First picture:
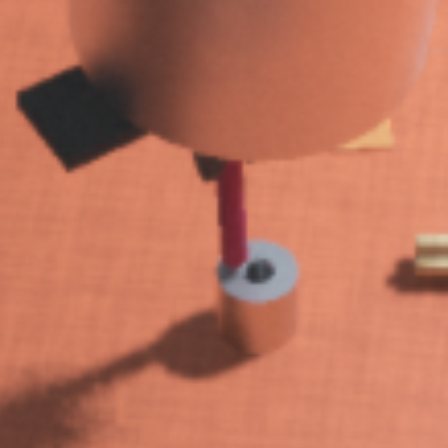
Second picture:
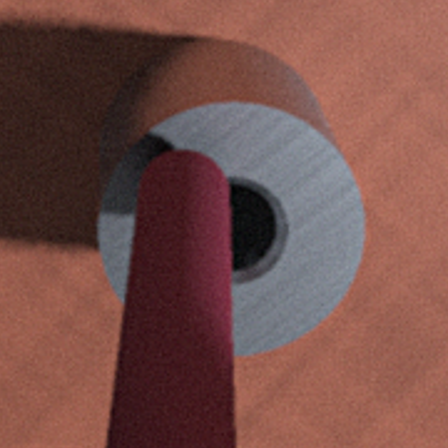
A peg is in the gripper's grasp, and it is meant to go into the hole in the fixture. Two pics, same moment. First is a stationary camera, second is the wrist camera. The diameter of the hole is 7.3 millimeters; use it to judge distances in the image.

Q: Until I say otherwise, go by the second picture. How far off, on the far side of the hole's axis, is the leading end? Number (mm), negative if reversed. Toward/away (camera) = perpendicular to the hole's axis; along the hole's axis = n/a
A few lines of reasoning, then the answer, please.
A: The second picture: leading end at (183, 190), hole at (231, 231)
The first picture: leading end at (234, 258), hole at (257, 270)
Let g be the gap along the axis, d the offset away from the second picture's camera, and s the offset to the right in the second picture
s ≈ -3.0 mm
In the second picture it looks -3.6 mm out along the axis: 0.37 g + 0.93 d + 0.03 s = -3.6
In the first picture it looks 3.0 mm out along the axis: 0.67 g - 0.52 d + 0.53 s = 3.0
Solving: g = 3.0 mm, d = -5.0 mm
Answer: -5.0
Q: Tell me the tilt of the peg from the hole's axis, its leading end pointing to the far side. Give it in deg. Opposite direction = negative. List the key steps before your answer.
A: Leading end at (183, 190)
30 mm back along its center line: (174, 385)
If it were straight, that would be at (209, 372)
The difference has a component of 7.4 px to the far side
At about 16.66 px/mm, that's 7.4 / 16.66 = 0.4 mm
Its tail end leans asin(0.4 / 30) = 1° that way, so its leading end points to the near side
Answer: -1
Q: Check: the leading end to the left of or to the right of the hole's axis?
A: Left
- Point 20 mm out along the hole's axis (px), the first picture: (257, 215)
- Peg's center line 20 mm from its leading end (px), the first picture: (231, 207)
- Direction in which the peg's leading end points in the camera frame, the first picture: [0.03, 0.57, 0.82]
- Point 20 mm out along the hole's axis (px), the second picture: (256, 343)
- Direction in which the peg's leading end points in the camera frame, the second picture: [0.06, -0.20, 0.98]
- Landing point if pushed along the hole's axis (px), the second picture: (182, 177)
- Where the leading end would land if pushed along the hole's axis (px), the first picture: (234, 266)
